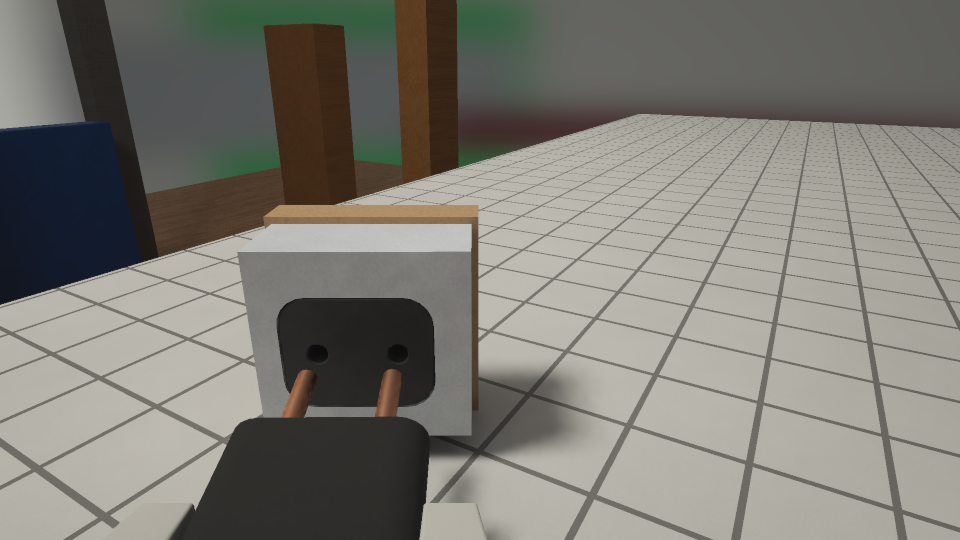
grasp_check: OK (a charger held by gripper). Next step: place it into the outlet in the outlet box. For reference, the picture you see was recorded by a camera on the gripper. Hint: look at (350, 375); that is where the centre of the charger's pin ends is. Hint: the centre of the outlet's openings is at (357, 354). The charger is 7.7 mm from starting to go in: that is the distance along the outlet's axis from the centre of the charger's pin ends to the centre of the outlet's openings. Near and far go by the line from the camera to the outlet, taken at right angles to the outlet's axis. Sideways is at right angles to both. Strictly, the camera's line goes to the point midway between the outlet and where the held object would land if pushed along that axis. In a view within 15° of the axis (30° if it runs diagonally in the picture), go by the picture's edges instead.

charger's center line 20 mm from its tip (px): (331, 445)
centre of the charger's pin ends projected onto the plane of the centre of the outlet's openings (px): (357, 358)
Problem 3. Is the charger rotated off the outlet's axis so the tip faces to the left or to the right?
left
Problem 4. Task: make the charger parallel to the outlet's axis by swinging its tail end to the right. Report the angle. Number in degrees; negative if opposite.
-4
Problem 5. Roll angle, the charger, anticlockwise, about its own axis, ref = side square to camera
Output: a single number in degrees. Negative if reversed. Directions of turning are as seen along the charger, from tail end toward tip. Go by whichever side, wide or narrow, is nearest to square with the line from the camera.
+18
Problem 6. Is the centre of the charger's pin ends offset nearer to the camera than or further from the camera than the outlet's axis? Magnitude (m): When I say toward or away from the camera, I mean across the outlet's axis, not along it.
0.0009 m further
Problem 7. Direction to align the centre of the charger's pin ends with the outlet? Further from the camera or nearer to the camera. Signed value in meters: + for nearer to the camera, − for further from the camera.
+0.0009
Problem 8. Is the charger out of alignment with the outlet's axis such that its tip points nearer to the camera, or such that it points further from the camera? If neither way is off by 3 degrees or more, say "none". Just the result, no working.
nearer
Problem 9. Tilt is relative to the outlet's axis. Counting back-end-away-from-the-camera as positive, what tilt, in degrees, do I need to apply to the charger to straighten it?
-9 degrees
